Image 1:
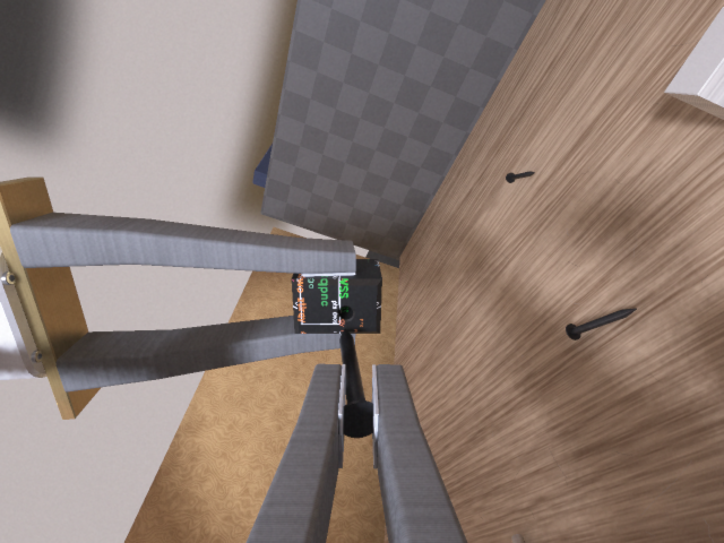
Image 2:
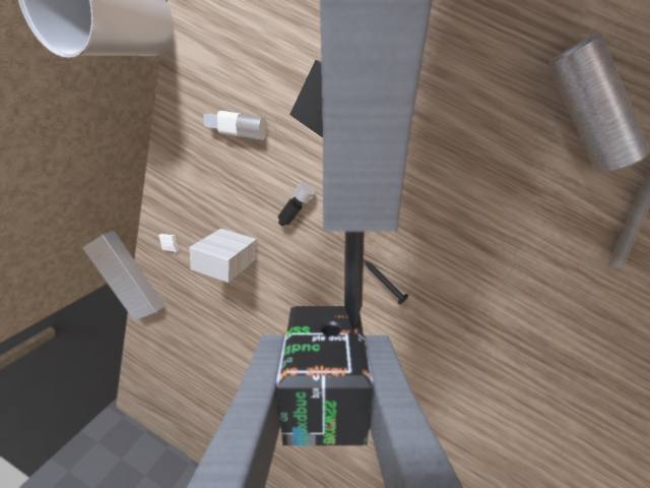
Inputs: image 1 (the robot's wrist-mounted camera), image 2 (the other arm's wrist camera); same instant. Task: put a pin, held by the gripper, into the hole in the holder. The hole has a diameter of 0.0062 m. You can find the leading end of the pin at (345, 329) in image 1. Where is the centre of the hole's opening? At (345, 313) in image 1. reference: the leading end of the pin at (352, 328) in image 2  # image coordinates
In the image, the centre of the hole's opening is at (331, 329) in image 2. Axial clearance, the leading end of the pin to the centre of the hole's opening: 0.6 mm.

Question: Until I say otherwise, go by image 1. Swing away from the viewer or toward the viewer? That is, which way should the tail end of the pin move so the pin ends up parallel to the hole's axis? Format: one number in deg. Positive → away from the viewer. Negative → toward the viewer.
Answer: +1
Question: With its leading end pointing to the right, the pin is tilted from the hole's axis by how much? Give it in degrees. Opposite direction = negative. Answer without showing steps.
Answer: -5
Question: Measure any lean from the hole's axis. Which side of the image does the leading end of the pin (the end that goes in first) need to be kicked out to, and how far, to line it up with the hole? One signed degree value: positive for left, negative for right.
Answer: -5°
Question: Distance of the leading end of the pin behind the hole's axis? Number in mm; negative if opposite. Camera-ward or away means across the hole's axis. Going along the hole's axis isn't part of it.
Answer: +7.1
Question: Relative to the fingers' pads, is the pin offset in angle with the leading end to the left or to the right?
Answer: left
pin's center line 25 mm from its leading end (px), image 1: (350, 363)
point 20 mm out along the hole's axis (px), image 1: (345, 339)
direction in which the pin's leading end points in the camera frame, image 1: [-0.12, -0.35, 0.93]
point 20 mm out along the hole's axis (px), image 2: (331, 276)
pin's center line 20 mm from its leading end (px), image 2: (353, 272)
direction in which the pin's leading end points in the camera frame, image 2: [0.01, 0.94, 0.33]
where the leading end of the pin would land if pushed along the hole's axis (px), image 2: (352, 329)
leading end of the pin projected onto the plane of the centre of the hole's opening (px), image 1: (345, 328)
